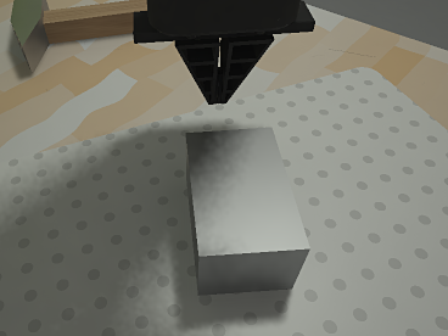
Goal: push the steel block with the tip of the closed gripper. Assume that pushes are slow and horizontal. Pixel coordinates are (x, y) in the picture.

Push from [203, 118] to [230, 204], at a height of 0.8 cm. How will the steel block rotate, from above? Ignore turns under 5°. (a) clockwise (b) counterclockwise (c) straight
c

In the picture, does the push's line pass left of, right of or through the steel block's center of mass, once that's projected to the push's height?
Through it

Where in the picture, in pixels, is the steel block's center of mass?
[236, 207]
